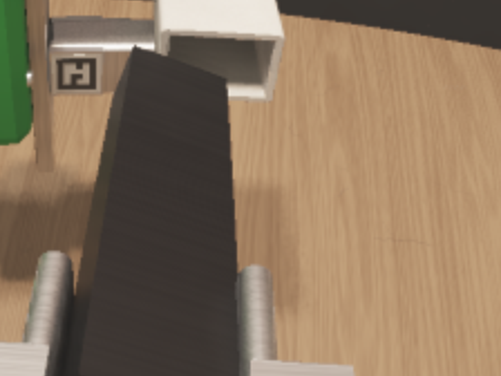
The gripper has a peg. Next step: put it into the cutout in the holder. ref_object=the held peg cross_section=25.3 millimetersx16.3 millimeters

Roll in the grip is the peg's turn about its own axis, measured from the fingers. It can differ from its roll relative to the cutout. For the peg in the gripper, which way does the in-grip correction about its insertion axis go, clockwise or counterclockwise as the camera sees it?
counterclockwise
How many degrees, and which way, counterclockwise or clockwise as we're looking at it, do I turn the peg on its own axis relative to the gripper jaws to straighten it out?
18 degrees counterclockwise
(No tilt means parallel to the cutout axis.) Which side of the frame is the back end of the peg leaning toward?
Left
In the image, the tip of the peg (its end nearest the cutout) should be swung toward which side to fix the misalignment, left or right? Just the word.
left
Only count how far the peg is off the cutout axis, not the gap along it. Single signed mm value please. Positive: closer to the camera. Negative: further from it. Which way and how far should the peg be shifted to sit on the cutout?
-1.8
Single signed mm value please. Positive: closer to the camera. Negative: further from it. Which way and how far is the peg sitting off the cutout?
1.8
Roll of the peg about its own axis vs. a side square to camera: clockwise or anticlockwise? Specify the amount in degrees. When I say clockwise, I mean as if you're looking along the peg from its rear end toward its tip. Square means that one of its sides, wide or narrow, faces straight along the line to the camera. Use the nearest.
18° clockwise
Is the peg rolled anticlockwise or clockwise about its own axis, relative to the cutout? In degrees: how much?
18° clockwise
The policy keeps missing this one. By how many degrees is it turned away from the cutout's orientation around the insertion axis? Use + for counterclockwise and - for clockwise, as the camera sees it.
-18°
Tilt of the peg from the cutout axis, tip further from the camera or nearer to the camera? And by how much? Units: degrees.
11° further
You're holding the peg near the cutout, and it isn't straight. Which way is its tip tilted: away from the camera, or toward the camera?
away
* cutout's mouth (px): (218, 67)
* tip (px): (169, 87)
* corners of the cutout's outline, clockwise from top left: (169, 36), (275, 42), (264, 96), (165, 91)
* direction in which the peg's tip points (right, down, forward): [0.05, -0.69, 0.72]
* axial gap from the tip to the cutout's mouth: 9.4 mm
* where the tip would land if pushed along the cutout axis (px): (168, 65)
